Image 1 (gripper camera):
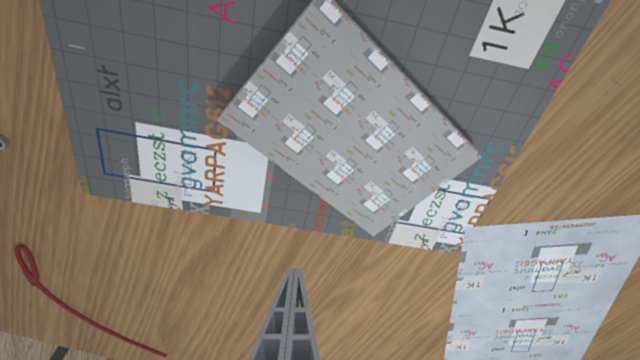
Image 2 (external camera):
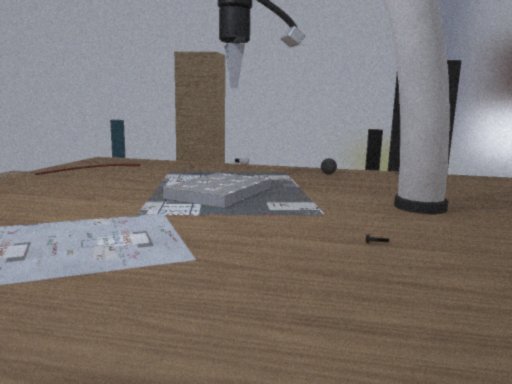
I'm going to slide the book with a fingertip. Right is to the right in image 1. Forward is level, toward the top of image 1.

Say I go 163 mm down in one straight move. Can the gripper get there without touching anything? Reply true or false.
true
